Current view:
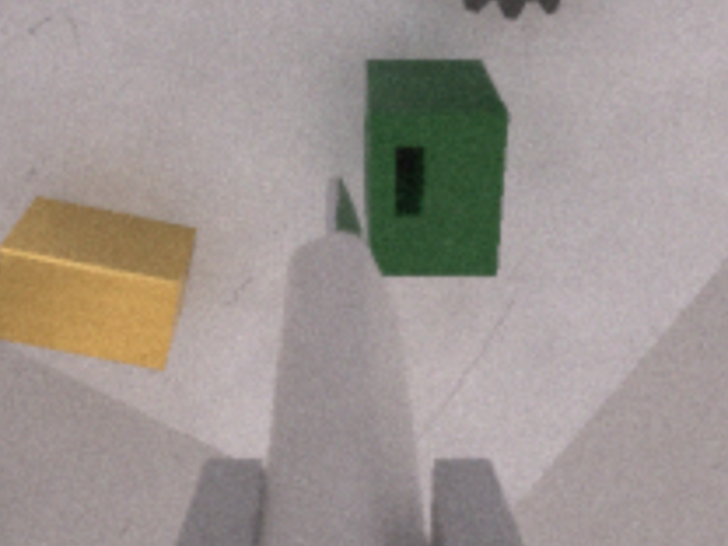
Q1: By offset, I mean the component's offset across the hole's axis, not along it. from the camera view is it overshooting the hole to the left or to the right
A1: to the left

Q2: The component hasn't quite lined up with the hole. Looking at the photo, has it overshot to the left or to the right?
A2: It has overshot to the left.

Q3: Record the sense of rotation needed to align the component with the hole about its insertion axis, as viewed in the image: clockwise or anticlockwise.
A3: clockwise

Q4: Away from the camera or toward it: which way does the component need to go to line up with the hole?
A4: away

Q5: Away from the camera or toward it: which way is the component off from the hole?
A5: toward
